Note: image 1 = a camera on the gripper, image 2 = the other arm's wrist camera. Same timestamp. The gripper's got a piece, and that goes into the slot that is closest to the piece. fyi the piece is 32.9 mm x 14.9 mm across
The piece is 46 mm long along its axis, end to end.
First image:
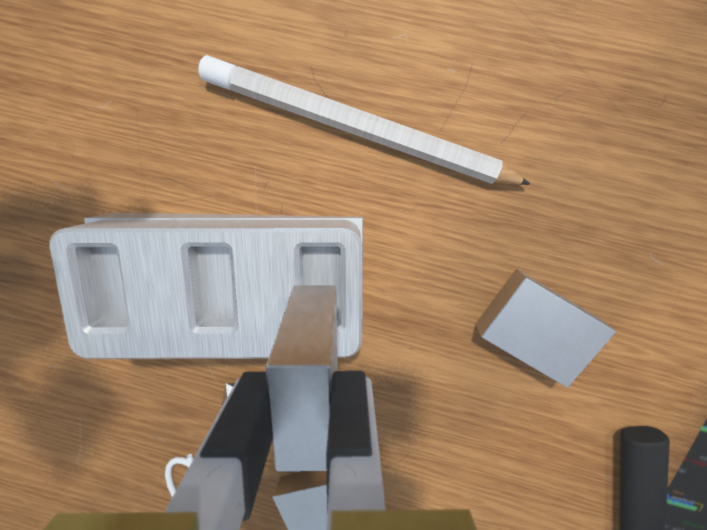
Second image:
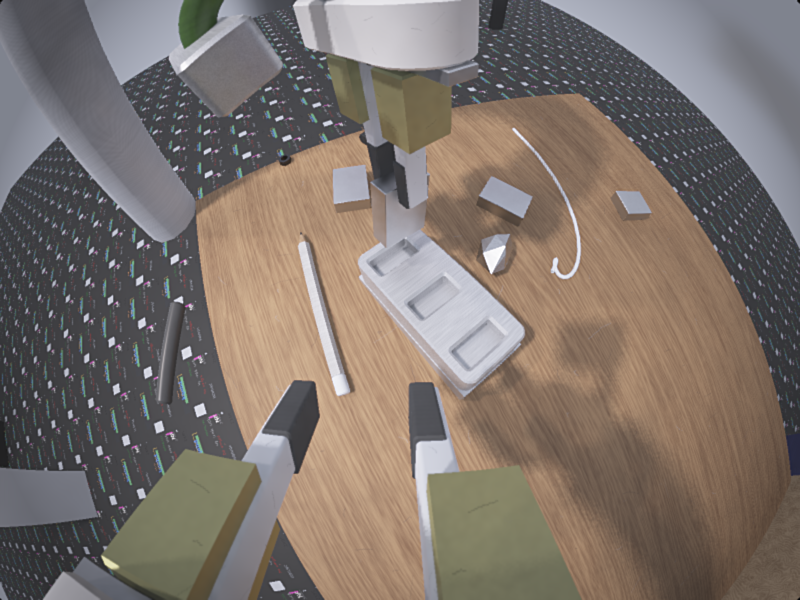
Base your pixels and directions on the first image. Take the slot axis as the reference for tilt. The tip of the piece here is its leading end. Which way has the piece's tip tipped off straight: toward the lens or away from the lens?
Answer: Toward the lens, by 7°.

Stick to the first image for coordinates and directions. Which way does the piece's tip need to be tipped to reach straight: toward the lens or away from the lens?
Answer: Away from the lens, by 7°.

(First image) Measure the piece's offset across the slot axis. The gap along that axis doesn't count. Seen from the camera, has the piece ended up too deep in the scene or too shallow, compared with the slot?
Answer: Too deep

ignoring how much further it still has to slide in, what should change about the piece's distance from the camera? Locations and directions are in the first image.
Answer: make it closer

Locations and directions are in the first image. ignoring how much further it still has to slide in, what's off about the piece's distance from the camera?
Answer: it's too far
